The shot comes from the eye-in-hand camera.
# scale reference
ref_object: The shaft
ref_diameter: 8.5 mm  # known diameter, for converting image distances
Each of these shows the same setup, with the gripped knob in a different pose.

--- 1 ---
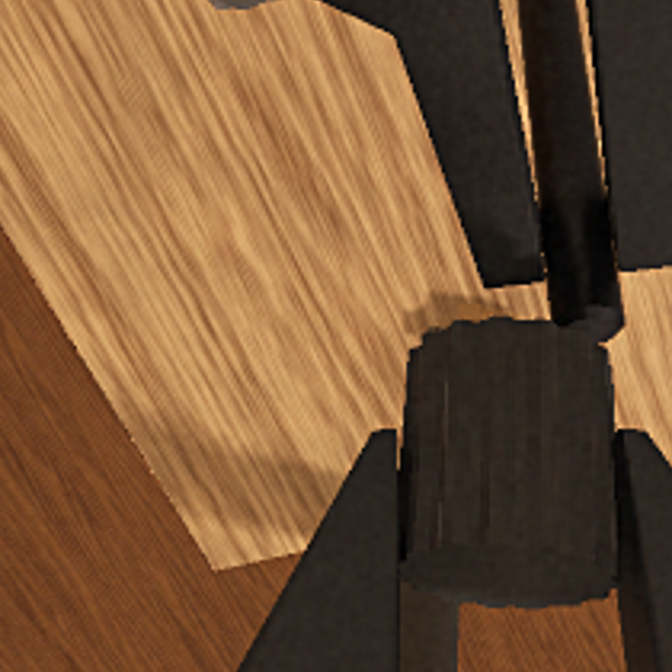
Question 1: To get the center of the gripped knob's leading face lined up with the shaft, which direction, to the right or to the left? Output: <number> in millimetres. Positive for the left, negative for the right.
-9
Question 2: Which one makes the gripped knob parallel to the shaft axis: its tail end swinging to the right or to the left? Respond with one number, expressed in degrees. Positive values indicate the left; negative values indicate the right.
-5
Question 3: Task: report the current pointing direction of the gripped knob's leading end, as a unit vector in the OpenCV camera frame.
[0.08, -0.83, 0.56]

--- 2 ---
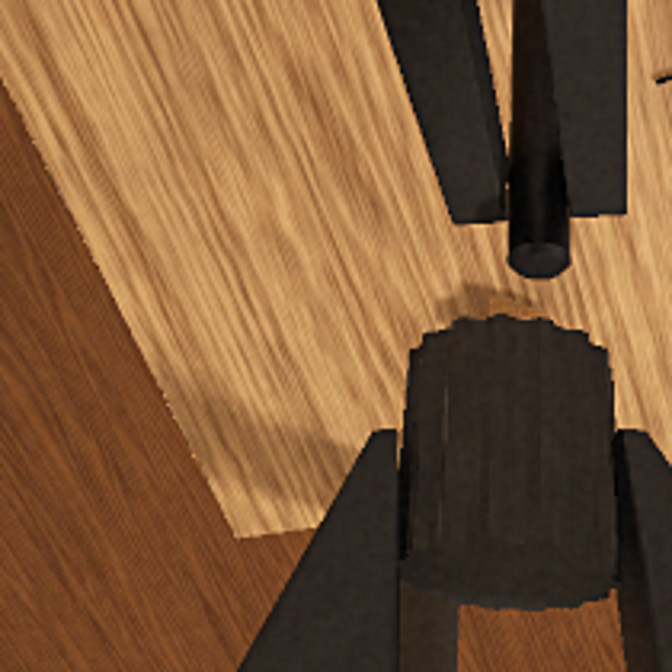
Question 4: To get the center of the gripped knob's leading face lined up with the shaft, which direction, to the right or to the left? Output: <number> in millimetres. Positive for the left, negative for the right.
-3
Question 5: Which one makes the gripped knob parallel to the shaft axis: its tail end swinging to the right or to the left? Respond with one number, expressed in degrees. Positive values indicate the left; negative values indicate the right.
0
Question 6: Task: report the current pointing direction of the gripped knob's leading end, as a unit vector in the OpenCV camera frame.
[0.09, -0.81, 0.58]

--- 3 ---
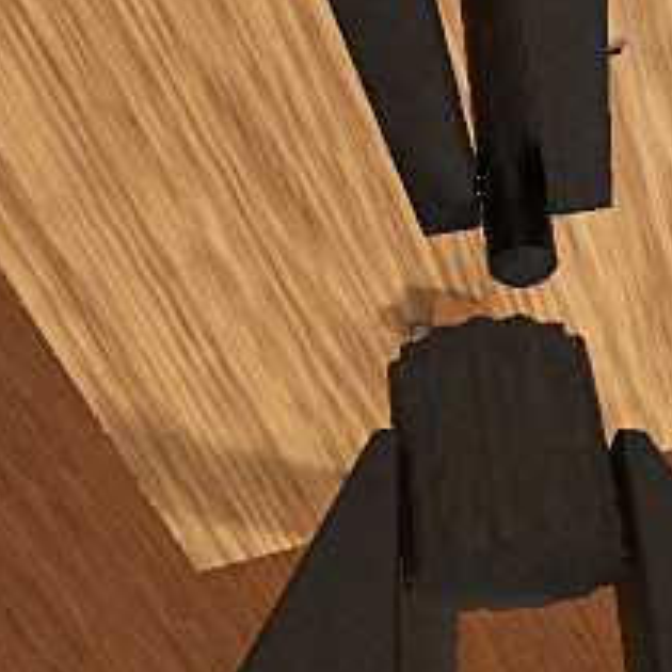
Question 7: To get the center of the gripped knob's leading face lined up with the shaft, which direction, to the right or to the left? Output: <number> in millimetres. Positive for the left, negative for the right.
-5
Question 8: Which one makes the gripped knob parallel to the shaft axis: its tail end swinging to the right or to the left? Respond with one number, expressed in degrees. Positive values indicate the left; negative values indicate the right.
2
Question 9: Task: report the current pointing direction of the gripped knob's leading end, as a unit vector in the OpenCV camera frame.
[-0.06, -0.80, 0.59]

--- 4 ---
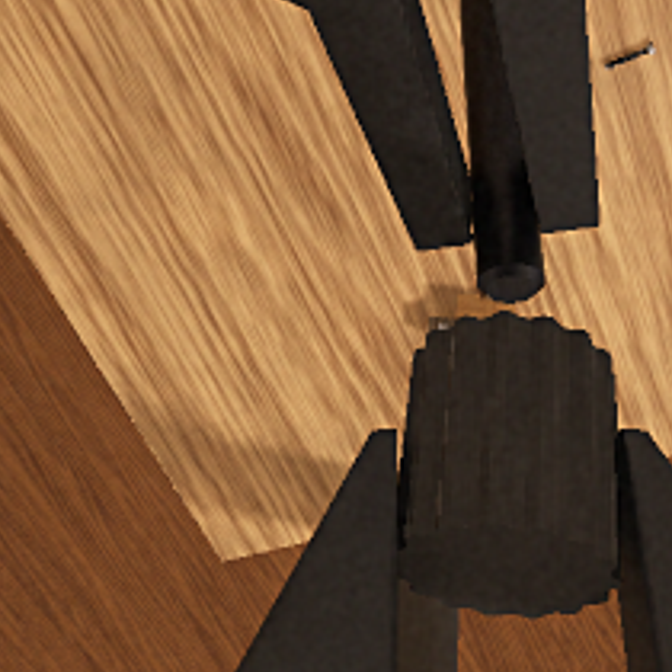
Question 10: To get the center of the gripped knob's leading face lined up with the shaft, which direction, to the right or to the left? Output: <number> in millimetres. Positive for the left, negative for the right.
-1
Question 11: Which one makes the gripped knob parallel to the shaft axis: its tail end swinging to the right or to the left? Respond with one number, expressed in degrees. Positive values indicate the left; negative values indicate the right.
-6
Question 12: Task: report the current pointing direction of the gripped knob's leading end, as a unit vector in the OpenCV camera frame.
[0.12, -0.75, 0.64]

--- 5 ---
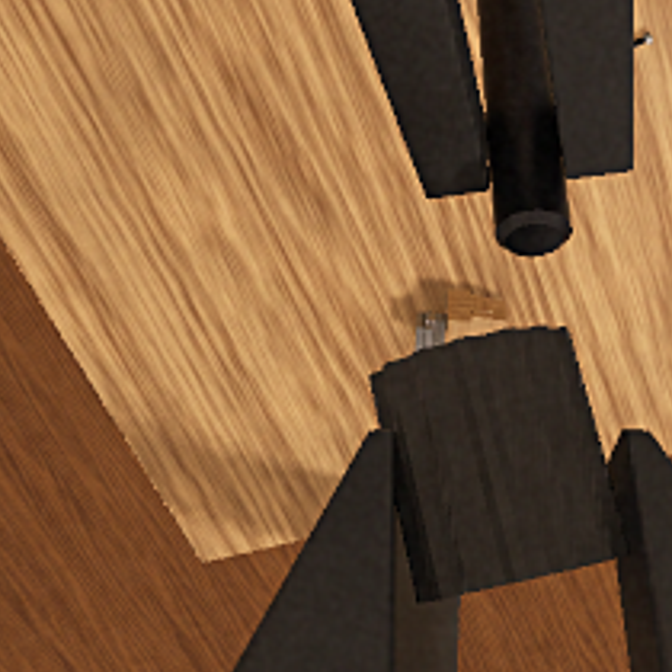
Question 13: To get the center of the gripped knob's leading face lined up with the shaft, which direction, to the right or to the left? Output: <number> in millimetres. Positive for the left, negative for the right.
-8
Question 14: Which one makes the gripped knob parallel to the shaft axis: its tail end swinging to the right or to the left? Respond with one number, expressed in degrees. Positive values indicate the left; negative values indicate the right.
10
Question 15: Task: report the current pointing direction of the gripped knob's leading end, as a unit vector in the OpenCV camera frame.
[-0.21, -0.92, 0.32]

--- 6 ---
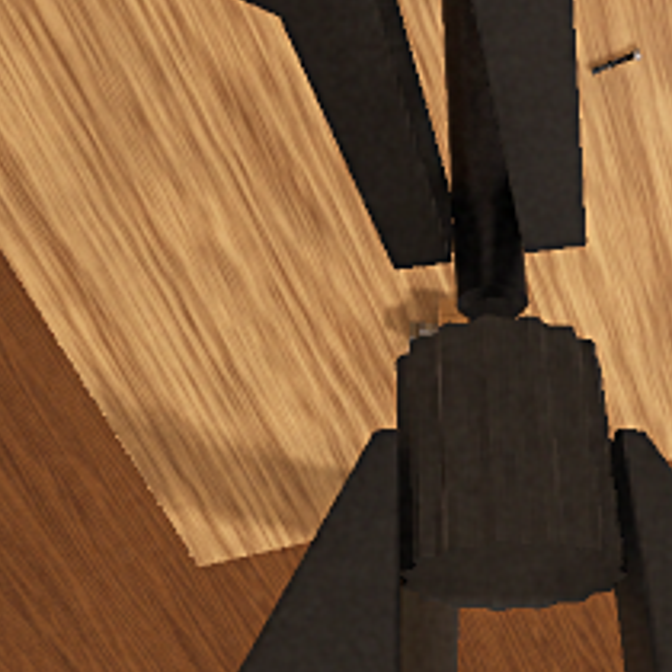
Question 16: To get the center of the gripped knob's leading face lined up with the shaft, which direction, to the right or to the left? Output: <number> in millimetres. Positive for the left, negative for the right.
0
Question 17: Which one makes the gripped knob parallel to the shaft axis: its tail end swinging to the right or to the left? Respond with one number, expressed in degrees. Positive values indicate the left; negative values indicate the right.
0
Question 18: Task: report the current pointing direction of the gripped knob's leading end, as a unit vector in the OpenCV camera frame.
[0.00, -0.81, 0.58]

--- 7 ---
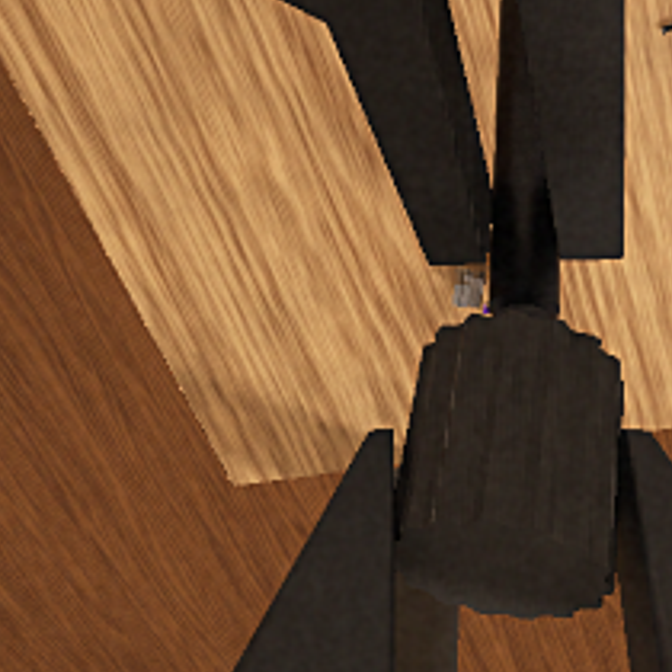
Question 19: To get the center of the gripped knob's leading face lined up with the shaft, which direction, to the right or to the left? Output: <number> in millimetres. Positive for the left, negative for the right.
0
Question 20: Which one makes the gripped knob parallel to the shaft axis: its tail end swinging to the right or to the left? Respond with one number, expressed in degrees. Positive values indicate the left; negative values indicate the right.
-5
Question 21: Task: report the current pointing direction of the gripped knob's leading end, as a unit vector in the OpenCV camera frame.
[0.19, -0.75, 0.64]

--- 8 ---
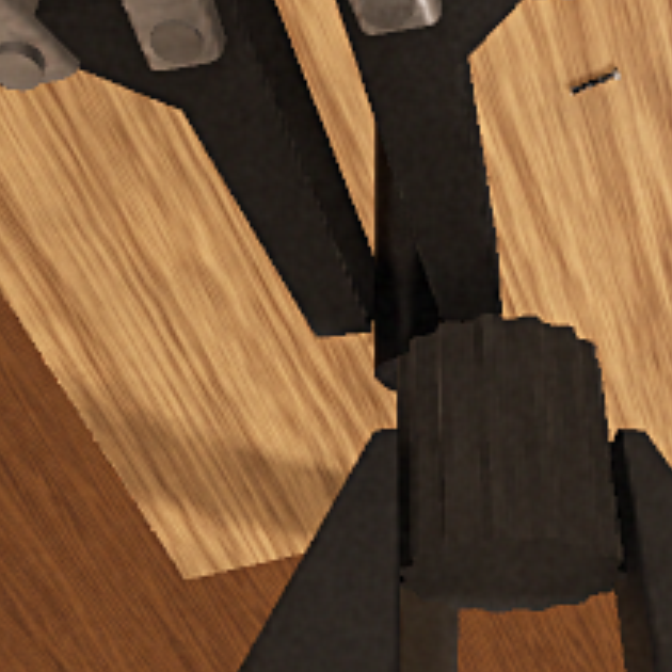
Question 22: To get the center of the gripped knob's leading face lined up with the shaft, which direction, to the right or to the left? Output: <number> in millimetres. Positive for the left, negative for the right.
10
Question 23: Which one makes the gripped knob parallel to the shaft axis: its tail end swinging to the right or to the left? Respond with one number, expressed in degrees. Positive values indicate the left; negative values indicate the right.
0
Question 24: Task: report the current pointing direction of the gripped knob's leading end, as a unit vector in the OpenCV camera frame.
[0.01, -0.80, 0.60]
